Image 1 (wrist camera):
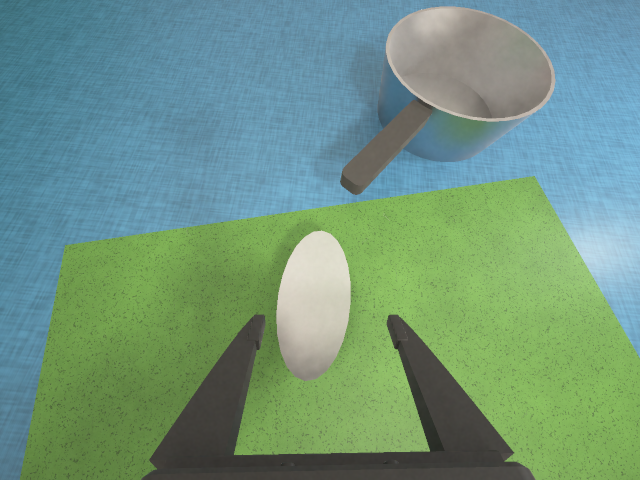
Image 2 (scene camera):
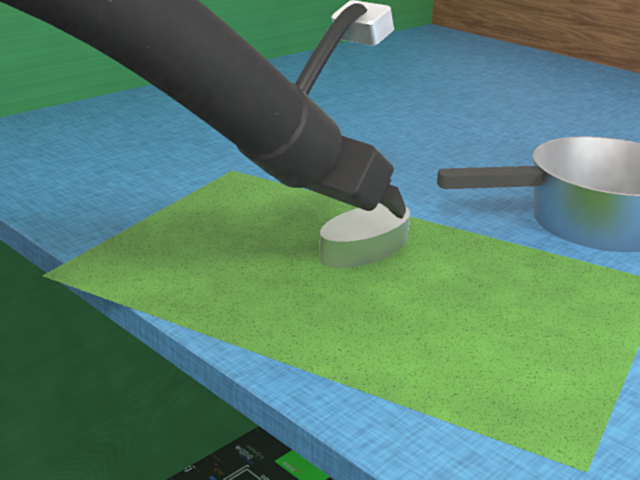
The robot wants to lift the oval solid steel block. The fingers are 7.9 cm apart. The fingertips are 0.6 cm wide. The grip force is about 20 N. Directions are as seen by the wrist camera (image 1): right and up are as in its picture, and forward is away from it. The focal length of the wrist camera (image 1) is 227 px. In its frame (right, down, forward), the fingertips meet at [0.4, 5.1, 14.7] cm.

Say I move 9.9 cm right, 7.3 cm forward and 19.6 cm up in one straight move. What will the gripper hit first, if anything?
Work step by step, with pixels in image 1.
Path of the gripper's tip: [326, 319] to [426, 90]
Height above the table: 5.9 cm to 5.9 cm
After 12.4 cm, a finger hits the pan at [341, 174].
Answer: The pan

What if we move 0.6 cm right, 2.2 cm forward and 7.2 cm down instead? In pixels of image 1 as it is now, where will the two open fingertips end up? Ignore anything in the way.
[280, 405] and [386, 404]

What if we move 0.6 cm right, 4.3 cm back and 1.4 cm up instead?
[255, 320] and [427, 320]
